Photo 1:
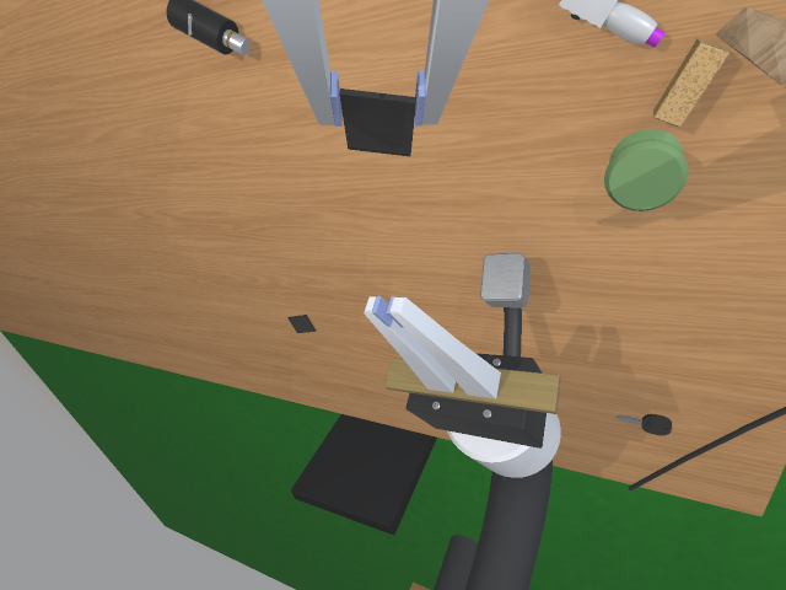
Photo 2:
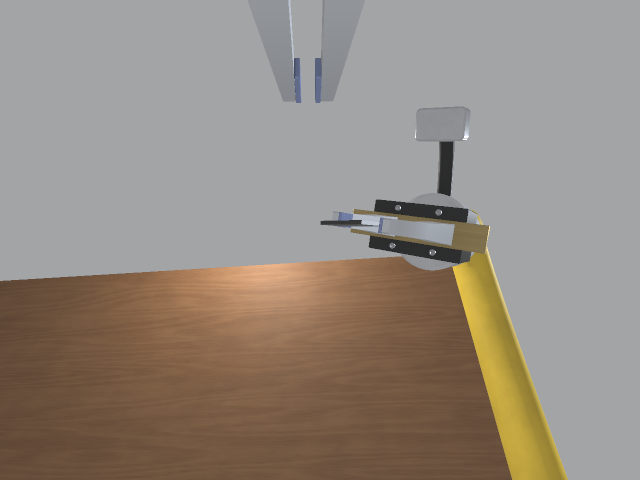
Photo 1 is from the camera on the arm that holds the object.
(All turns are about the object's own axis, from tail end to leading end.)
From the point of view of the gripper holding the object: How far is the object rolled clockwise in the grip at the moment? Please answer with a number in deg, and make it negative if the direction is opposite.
+8.3
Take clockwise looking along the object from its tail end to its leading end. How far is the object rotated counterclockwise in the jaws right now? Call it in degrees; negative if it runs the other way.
-8.3
